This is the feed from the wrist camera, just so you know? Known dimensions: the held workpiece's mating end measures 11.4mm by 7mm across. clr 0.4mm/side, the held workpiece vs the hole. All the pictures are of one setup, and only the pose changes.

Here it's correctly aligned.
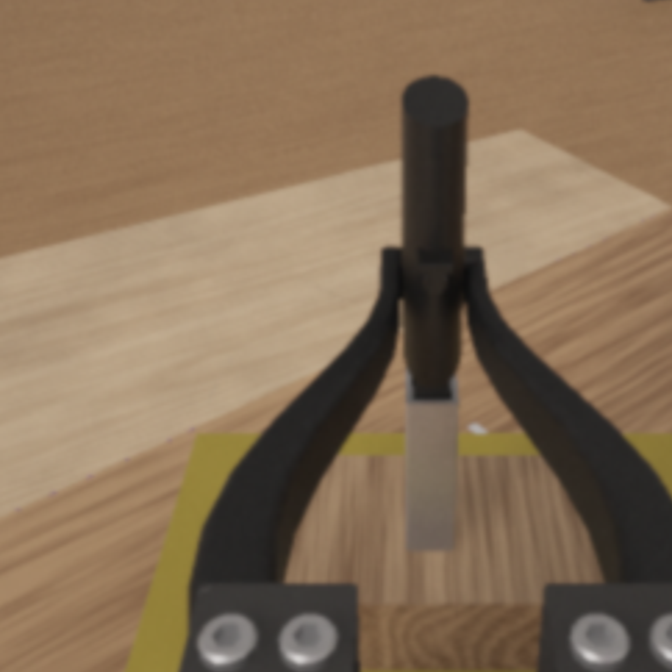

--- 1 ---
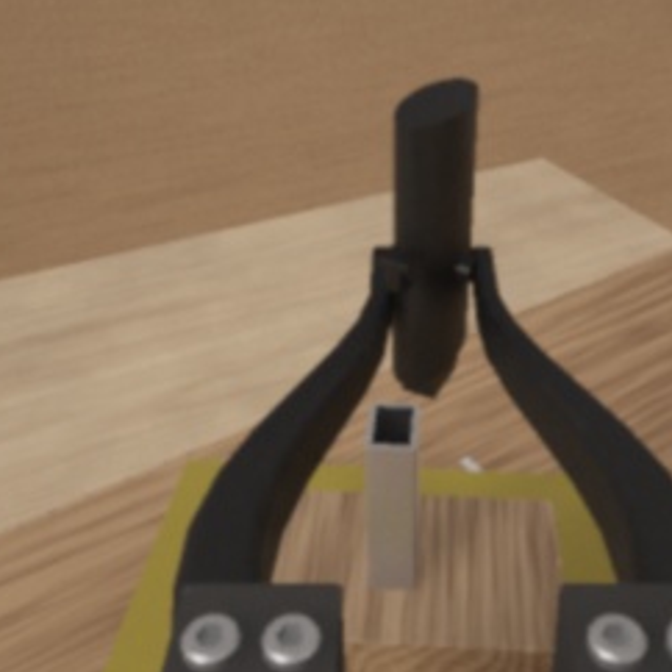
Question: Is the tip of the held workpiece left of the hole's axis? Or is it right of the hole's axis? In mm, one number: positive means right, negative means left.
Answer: 7.4
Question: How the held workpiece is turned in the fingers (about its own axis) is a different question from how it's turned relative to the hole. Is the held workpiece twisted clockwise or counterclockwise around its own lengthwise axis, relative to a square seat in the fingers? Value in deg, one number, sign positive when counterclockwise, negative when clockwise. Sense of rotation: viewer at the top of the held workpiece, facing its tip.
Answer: -24.9
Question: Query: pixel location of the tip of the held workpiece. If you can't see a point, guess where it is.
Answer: (429, 379)
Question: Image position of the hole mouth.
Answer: (393, 425)

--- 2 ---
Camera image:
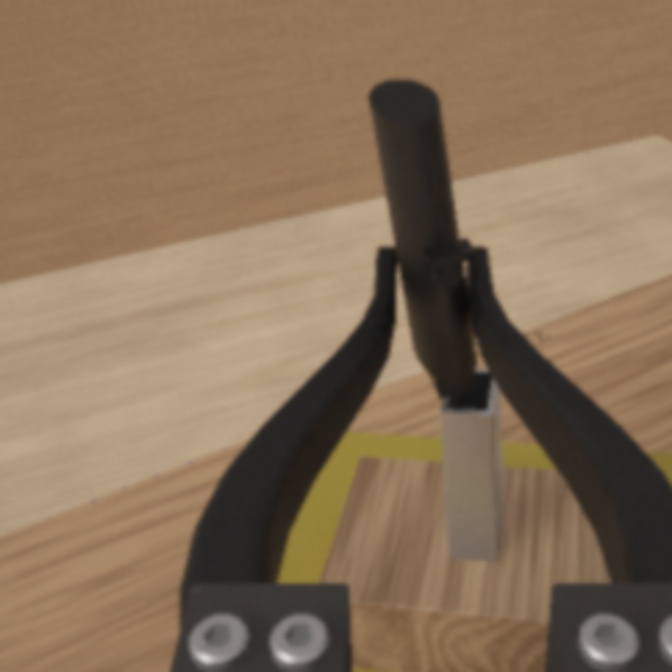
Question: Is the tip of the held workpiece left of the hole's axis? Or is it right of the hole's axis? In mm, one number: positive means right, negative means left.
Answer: -4.2
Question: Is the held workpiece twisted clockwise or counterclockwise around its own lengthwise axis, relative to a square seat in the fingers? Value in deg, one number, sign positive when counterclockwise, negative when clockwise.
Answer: 13.0
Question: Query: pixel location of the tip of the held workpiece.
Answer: (448, 379)
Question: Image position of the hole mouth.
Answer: (470, 390)

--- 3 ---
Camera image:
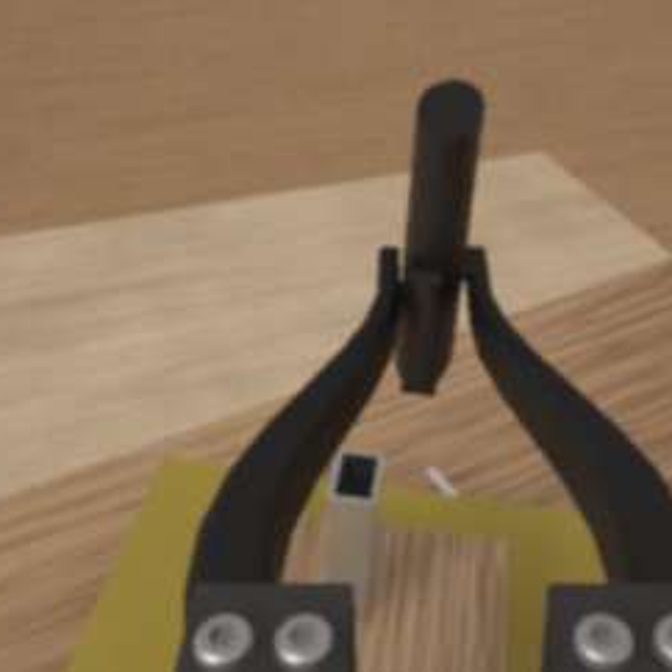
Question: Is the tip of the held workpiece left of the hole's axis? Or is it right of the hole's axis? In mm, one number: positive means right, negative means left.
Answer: 11.4
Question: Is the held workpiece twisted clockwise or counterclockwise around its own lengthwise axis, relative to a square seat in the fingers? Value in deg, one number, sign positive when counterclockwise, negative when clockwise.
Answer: -8.5
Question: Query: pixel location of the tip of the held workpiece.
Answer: (421, 377)
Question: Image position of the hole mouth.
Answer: (356, 475)

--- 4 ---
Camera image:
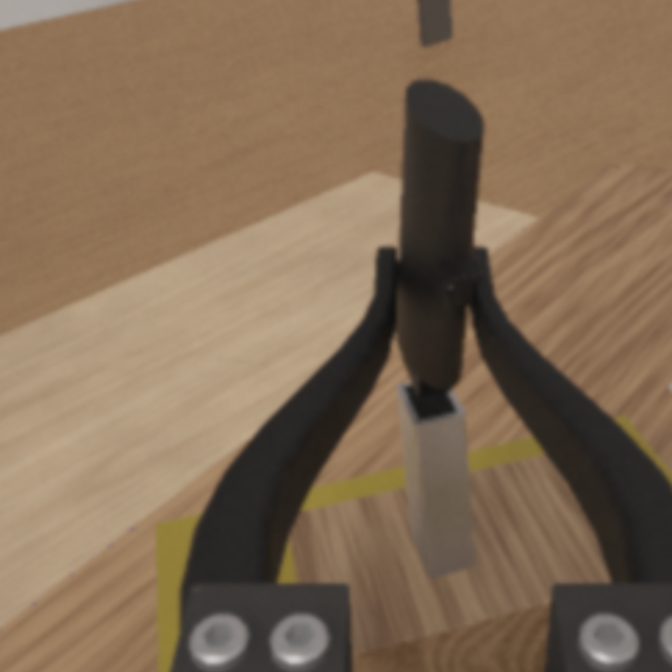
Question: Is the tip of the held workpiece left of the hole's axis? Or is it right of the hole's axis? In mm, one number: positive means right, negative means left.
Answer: -0.4
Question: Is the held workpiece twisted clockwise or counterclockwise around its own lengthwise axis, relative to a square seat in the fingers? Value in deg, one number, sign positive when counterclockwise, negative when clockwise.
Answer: 16.2
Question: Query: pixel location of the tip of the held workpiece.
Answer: (426, 376)
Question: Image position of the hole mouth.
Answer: (429, 398)

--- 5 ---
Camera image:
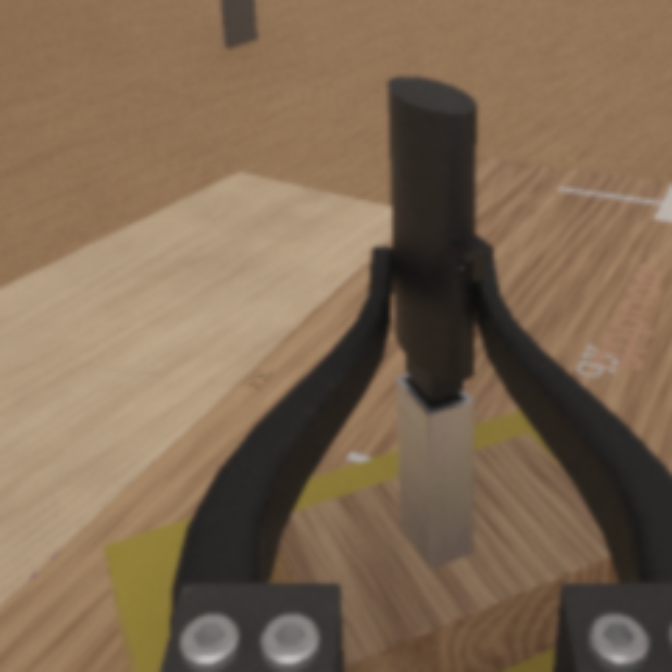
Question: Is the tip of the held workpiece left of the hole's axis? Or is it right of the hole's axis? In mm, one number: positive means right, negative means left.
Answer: 0.0
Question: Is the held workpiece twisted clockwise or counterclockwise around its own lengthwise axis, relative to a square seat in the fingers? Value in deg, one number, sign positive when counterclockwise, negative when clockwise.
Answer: 26.1
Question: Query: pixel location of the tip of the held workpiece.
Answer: (433, 382)
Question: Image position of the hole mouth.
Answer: (434, 388)

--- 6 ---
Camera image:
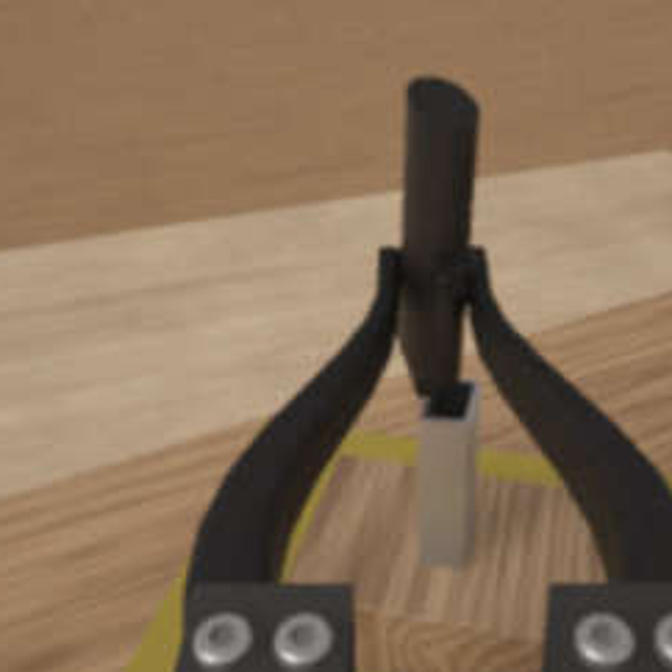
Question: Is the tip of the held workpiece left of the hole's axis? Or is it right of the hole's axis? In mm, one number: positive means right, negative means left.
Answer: -4.6
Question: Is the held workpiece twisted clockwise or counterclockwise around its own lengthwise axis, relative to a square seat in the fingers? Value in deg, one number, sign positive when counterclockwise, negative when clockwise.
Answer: 11.9
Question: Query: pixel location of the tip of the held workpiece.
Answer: (427, 379)
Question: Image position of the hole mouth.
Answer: (450, 398)

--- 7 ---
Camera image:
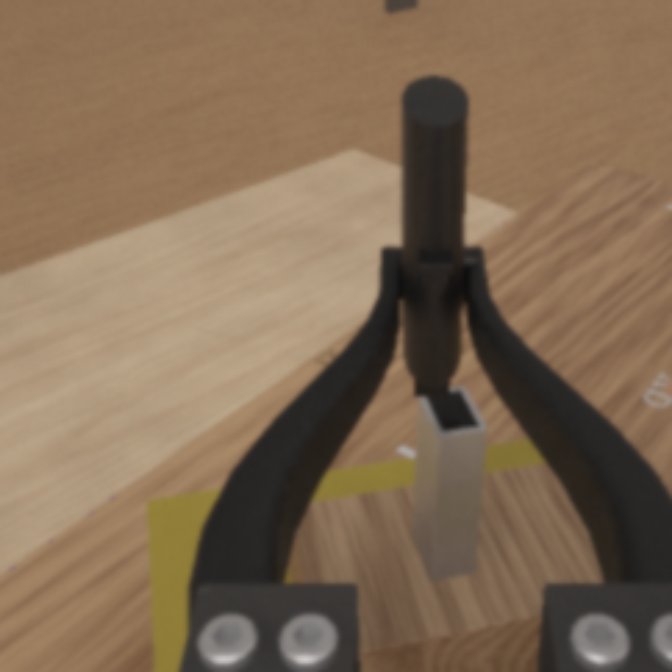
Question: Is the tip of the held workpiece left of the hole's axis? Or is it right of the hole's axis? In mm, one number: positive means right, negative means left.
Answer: -4.4
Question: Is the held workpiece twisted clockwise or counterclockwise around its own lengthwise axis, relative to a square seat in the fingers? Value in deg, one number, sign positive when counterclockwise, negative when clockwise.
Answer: 0.0
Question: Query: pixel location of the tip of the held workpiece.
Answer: (431, 380)
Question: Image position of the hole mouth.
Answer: (451, 410)
